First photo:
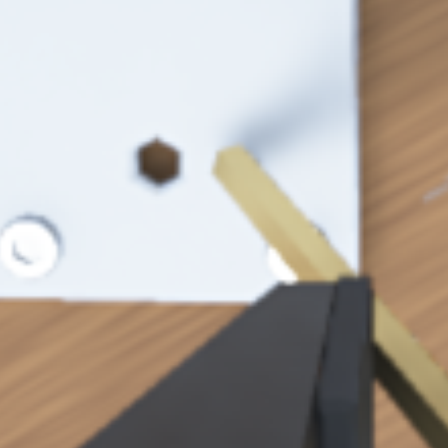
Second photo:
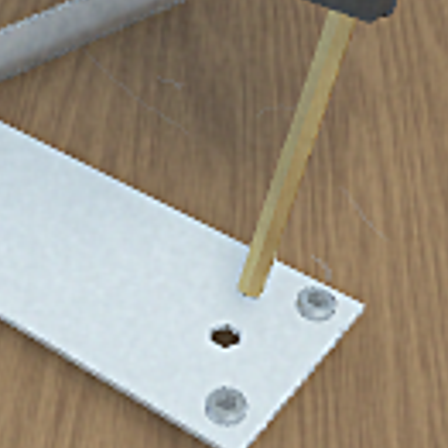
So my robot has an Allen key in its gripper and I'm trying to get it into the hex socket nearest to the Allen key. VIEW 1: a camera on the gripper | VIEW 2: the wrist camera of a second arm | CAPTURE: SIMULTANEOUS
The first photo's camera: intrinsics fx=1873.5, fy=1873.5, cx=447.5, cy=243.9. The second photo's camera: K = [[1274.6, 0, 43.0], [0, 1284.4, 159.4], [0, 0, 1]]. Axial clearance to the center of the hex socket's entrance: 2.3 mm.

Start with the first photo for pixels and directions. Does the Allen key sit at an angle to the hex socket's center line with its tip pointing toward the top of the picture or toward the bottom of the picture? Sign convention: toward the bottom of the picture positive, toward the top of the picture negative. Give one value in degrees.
-1

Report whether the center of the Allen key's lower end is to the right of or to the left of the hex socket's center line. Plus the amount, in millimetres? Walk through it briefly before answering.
Tip at (232, 165), hex socket at (157, 164)
Gap along the axis ≈ 2.3 mm
Pushed straight in, it lands at (236, 158)
Its miss has a component of 80.3 px to the right
Scale that way ≈ 10.72 px/mm
Offset = 80.3 / 10.72 = 7.5 mm
Answer: 7.5 mm right

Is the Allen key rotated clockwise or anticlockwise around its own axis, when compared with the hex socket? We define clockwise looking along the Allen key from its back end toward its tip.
Clockwise

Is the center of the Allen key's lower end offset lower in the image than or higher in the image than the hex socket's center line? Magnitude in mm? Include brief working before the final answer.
Tip at (232, 165), hex socket at (157, 164)
Gap along the axis ≈ 2.3 mm
Pushed straight in, it lands at (236, 158)
Its miss has a component of 7.5 px toward the top of the picture
Scale that way ≈ 10.45 px/mm
Offset = 7.5 / 10.45 = 0.7 mm
Answer: 0.7 mm higher
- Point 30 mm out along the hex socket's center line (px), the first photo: (74, 269)
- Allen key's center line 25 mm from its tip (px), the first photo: (303, 249)
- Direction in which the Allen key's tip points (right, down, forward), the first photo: [-0.33, -0.30, 0.90]
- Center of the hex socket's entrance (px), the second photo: (225, 333)
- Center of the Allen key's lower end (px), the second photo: (249, 292)
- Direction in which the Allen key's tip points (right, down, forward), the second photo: [-0.24, 0.90, 0.36]
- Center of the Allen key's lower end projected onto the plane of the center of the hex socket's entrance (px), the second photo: (247, 302)

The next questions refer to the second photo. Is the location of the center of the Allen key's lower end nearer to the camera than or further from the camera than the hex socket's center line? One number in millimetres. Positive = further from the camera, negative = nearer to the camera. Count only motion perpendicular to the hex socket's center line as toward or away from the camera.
+6.9

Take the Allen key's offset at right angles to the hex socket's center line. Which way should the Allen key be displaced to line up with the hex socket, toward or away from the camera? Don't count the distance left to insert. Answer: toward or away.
toward

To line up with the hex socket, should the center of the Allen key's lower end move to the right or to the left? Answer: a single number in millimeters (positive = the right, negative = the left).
-2.9
